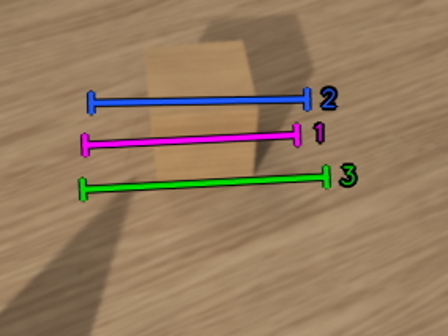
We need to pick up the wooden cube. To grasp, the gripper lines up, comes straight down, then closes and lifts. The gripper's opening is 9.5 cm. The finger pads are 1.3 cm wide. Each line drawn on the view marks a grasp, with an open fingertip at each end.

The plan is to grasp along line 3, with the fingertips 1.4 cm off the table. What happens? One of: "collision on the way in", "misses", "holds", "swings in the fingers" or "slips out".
misses
